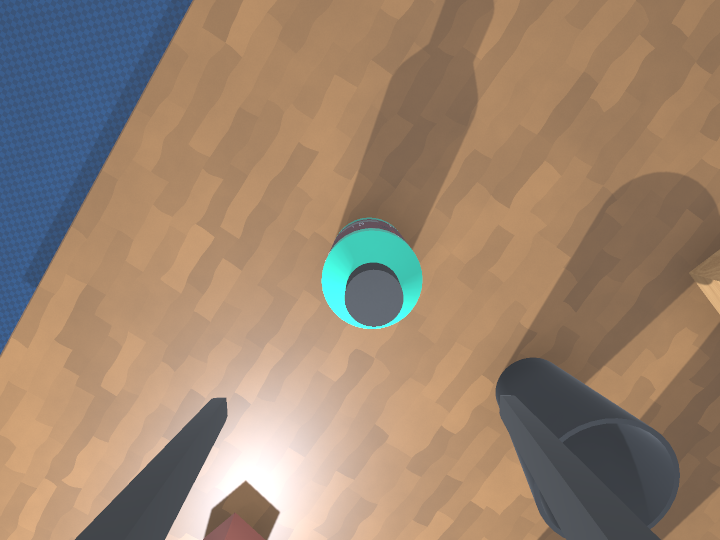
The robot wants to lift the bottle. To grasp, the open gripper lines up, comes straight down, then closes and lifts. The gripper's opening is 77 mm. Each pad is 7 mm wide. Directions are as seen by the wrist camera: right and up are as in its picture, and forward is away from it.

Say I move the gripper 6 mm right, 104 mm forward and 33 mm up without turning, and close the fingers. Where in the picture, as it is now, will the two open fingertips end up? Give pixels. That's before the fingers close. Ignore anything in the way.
(299, 280) and (448, 279)

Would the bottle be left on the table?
No.
